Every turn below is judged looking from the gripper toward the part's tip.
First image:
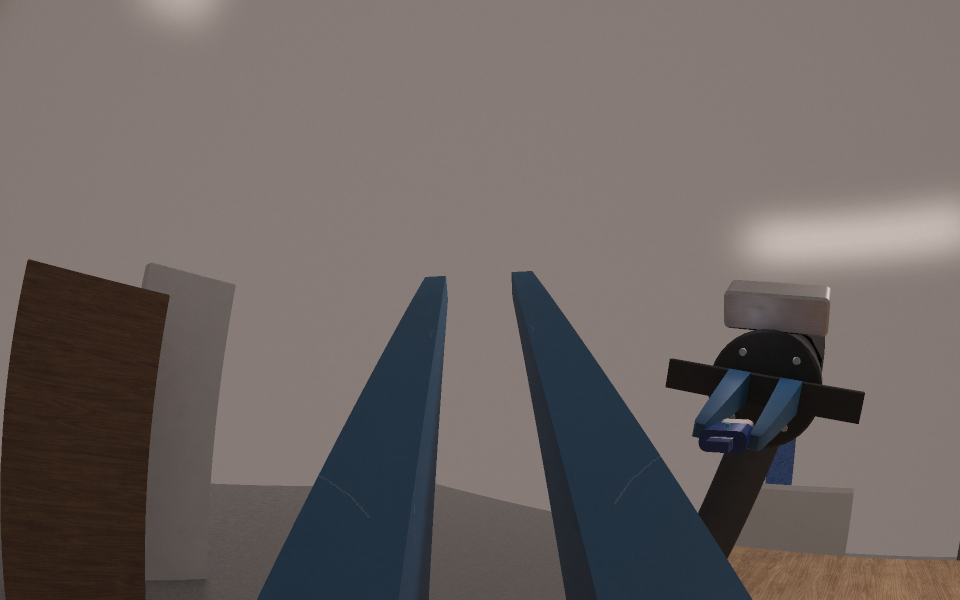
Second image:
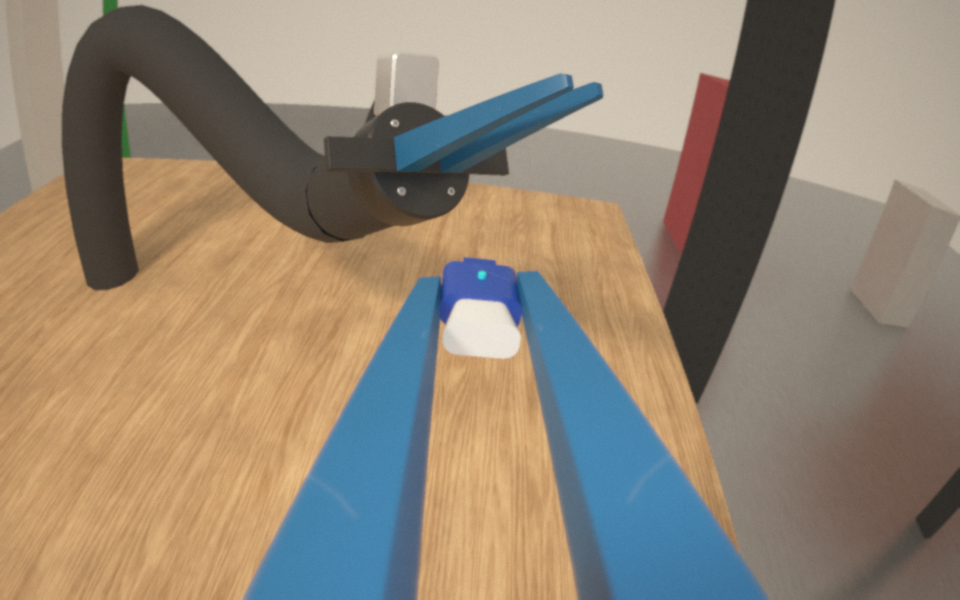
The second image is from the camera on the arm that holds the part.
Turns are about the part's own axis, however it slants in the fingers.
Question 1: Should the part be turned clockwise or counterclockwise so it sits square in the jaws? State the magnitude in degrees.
9° counterclockwise
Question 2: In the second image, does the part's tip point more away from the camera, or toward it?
away
